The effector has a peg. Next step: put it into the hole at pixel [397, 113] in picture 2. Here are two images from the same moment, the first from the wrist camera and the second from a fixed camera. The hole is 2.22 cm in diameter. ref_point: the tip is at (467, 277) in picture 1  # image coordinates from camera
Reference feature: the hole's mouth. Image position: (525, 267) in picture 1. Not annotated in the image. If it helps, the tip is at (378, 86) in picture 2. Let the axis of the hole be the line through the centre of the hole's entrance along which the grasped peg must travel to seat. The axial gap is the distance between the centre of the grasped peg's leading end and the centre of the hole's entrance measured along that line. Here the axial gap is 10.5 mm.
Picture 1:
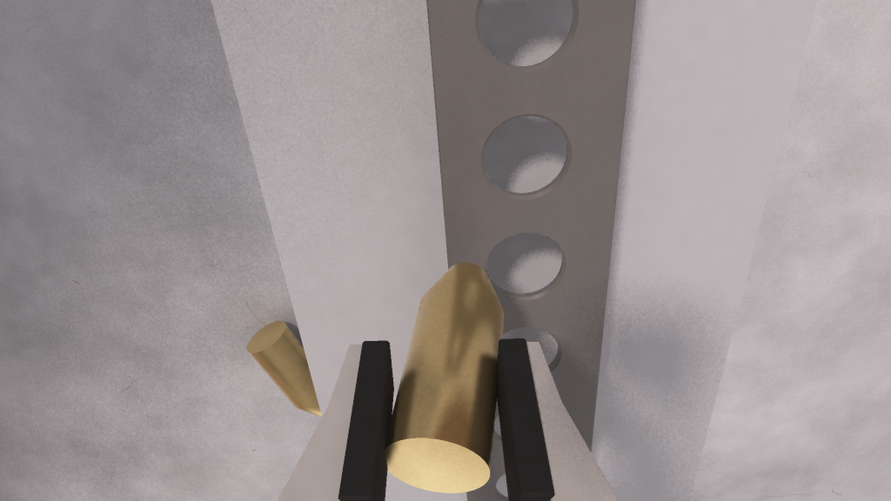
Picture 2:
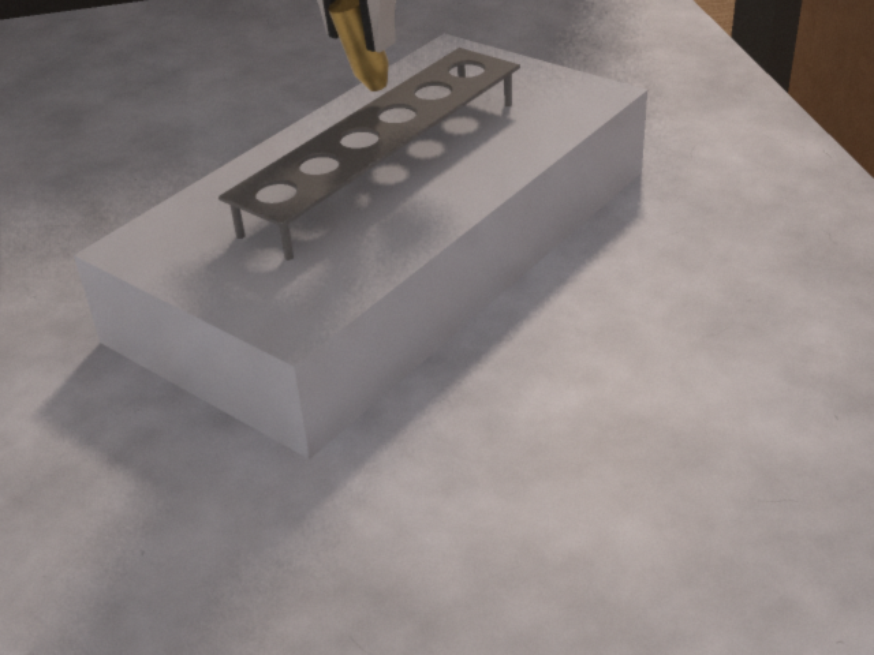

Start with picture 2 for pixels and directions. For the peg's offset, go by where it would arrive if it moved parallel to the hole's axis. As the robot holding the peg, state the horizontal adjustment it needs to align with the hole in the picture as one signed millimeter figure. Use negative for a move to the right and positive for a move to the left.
-9.7 mm
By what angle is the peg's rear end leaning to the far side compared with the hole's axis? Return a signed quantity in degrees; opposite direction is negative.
-1
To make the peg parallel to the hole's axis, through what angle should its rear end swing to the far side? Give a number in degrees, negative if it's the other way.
1
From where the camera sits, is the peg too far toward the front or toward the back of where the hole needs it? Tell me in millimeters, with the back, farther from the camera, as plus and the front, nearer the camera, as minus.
+15.3 mm
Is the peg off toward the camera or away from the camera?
away from the camera
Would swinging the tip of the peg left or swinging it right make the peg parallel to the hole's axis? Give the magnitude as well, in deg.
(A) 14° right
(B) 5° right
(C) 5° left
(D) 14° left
D
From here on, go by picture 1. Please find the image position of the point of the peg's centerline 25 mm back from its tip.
(455, 350)
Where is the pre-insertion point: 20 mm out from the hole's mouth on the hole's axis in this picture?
(536, 309)
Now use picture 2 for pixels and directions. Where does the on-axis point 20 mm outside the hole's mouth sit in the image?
(394, 81)
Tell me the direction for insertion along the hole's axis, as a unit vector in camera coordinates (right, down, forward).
[0.05, 0.78, 0.62]
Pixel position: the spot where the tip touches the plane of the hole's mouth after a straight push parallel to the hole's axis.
(379, 102)
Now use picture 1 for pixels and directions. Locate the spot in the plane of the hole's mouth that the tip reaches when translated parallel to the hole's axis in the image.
(465, 257)
